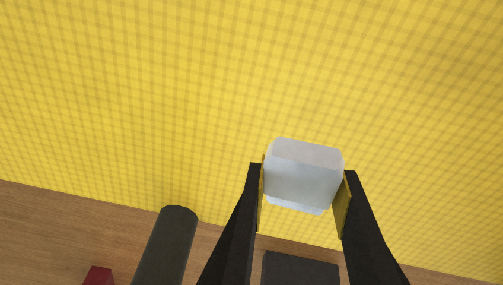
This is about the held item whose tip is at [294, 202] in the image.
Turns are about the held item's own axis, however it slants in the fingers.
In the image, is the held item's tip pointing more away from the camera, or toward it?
Away

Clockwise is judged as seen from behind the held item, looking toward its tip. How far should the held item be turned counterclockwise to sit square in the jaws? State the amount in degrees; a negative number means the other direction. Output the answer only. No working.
9.9

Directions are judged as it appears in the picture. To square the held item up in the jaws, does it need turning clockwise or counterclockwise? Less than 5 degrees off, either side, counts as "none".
Counterclockwise
